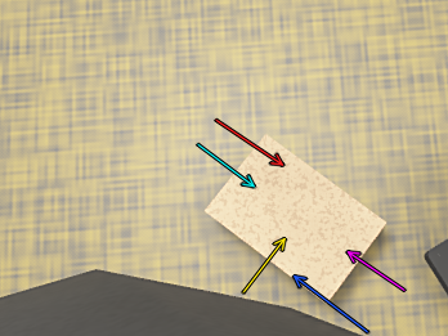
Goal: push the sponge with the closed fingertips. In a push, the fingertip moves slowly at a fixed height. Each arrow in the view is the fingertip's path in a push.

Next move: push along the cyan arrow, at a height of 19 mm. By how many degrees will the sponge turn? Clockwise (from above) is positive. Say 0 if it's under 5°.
0
